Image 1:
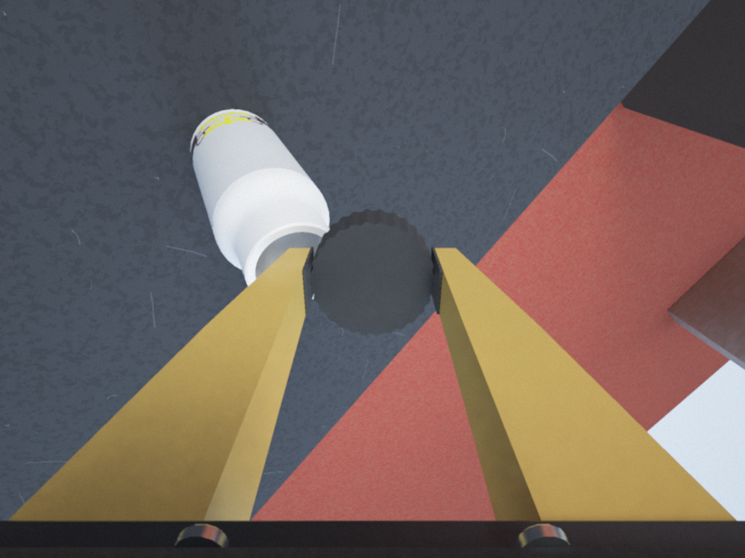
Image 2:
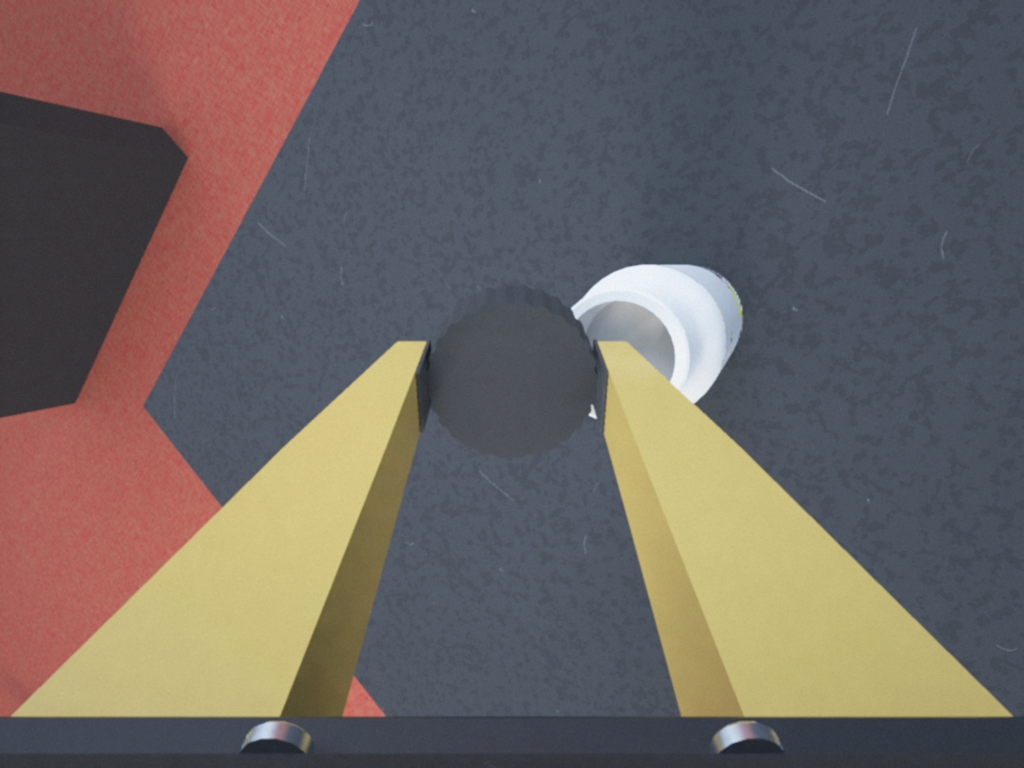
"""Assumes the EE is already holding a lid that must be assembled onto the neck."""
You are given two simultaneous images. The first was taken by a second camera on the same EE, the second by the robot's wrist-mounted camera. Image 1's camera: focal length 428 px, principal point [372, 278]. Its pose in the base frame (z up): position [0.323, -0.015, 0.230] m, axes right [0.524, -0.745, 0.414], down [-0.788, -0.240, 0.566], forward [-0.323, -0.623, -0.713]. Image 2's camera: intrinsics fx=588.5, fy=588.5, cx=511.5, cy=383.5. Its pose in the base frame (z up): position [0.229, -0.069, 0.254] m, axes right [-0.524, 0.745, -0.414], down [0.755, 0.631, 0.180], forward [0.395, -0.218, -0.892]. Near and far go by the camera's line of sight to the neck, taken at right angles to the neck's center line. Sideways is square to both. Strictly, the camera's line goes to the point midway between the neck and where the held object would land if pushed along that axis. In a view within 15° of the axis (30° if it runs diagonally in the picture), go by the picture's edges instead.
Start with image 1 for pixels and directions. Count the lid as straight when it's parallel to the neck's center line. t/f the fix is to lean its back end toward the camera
false

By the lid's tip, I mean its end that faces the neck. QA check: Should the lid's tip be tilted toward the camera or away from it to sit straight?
The tip should be tilted 22.7° toward the camera.

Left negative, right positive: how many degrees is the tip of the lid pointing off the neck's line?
16.3°

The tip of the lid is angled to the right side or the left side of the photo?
It is angled to the right side.

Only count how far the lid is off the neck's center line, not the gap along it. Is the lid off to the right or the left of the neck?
It's off to the right.

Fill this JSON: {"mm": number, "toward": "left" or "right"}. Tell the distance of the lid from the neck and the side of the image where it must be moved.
{"mm": 22.0, "toward": "left"}

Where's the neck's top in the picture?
[296, 267]

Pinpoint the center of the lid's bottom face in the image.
[372, 264]

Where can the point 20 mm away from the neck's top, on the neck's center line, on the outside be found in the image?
[315, 303]

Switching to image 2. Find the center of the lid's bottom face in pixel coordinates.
[511, 361]

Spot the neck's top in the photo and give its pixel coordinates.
[617, 357]

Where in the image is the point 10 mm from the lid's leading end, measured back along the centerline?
[511, 377]

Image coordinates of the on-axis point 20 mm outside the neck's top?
[593, 371]

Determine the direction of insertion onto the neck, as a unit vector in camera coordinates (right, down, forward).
[0.41, -0.18, 0.89]

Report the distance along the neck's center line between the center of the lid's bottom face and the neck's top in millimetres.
10.1 mm

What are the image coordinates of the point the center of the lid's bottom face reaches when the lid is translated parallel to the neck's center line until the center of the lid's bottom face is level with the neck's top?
[528, 355]

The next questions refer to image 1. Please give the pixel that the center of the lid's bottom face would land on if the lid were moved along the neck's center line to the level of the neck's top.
[360, 249]

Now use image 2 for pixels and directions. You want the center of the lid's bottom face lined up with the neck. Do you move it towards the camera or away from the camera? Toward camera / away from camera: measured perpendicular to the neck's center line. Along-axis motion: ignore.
Towards

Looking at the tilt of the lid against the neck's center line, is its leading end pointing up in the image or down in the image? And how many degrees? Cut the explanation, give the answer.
Up, 22.6°

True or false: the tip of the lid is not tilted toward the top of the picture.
False
